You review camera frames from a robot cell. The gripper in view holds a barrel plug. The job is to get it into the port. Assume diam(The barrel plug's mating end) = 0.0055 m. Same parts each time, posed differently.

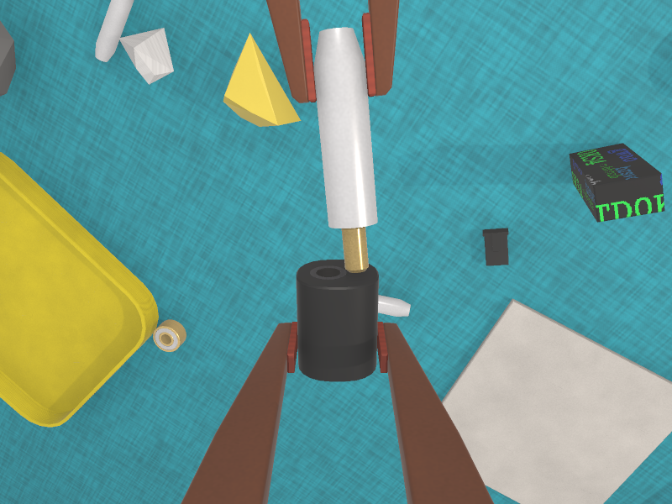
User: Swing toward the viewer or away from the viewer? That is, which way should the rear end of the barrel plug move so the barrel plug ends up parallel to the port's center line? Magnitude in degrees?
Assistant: Toward, 8°
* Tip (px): (357, 270)
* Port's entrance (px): (328, 272)

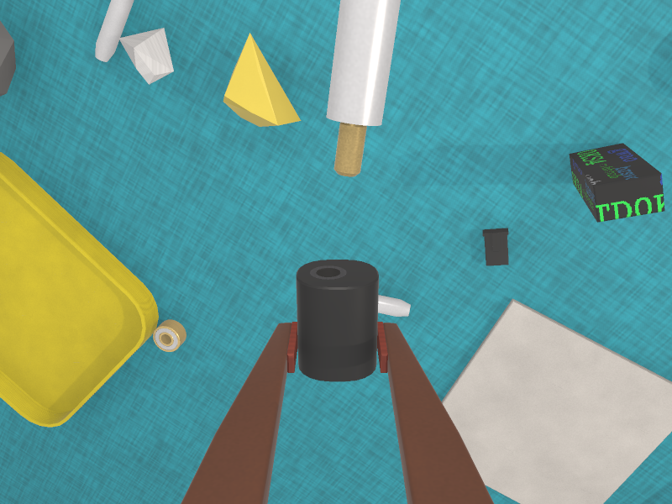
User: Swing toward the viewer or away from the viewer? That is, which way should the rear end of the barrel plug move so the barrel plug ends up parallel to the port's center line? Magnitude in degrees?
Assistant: 0°
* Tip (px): (346, 174)
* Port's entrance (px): (328, 272)
